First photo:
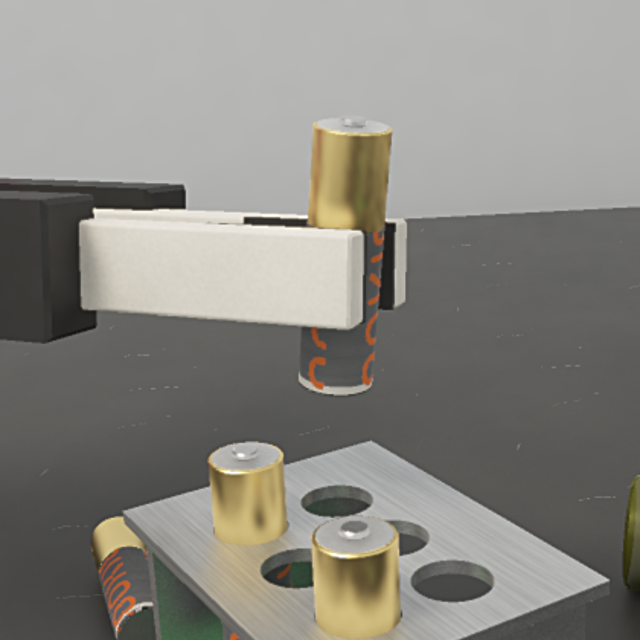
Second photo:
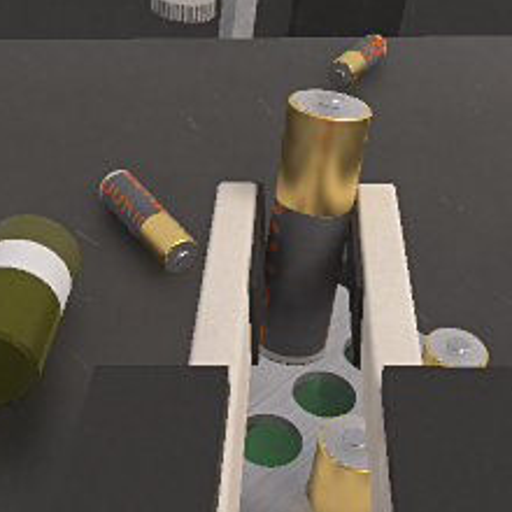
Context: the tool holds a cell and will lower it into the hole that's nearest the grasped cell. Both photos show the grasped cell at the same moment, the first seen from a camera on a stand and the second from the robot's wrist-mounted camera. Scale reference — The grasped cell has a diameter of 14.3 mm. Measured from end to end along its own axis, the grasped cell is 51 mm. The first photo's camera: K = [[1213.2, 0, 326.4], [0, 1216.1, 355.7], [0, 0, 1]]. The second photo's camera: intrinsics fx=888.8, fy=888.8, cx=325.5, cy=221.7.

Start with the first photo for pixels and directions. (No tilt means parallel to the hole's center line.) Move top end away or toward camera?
away
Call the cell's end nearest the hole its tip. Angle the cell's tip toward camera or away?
toward
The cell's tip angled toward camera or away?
away
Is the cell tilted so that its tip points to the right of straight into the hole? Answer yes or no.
no
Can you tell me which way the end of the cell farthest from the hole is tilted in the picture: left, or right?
Right
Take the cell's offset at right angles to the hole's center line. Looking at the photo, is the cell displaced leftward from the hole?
No
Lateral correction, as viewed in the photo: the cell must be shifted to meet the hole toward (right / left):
Left
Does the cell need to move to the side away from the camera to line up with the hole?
Yes
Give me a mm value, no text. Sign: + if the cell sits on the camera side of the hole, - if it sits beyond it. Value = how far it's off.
1.0
